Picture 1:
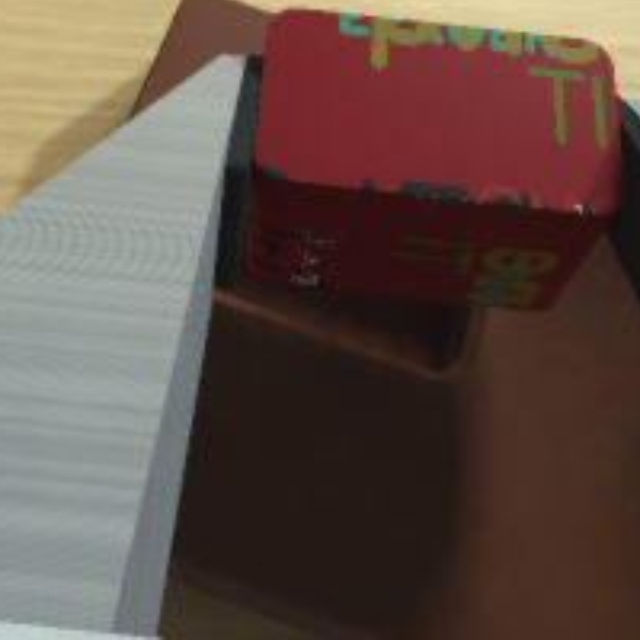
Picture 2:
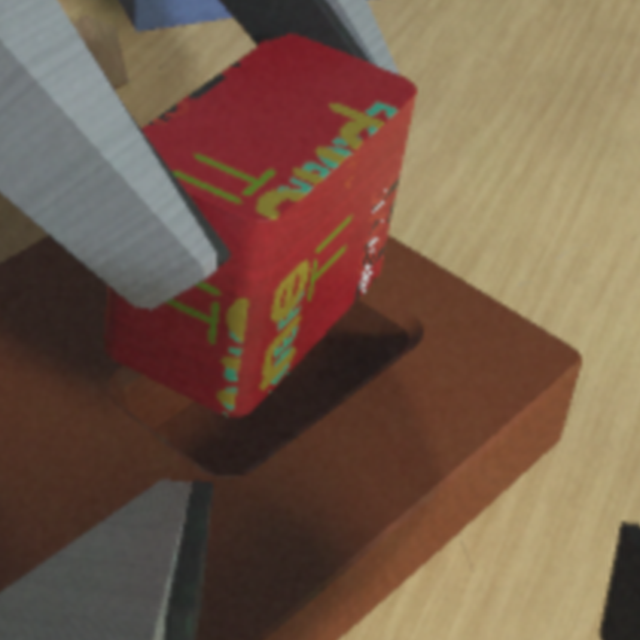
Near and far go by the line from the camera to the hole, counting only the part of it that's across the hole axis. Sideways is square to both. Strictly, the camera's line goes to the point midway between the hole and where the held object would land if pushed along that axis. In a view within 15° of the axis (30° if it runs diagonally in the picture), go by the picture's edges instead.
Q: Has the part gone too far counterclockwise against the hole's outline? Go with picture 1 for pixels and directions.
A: Yes
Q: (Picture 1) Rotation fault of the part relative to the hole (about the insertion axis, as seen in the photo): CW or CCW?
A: CCW
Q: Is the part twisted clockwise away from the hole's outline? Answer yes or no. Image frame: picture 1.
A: No
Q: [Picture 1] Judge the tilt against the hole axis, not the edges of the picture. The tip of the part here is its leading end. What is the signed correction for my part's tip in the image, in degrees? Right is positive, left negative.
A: -5°
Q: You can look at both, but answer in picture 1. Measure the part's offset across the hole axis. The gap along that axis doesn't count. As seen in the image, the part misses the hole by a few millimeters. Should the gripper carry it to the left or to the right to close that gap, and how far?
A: To the left, 6.4 mm
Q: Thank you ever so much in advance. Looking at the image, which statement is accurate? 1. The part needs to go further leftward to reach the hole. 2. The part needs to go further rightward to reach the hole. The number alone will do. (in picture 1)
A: 1
